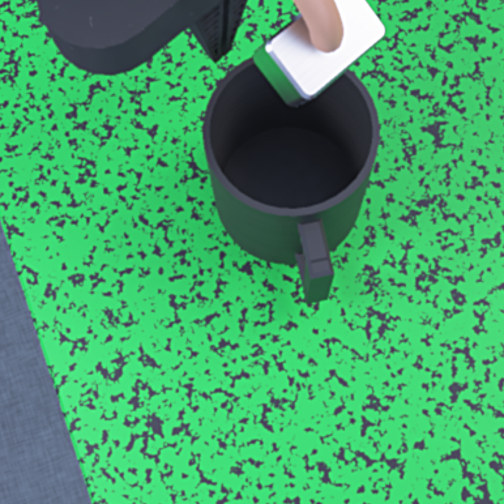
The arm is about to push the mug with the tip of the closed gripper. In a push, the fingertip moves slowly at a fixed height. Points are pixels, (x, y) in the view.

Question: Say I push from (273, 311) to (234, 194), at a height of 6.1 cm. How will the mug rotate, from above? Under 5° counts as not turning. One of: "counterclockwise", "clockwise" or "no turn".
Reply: clockwise
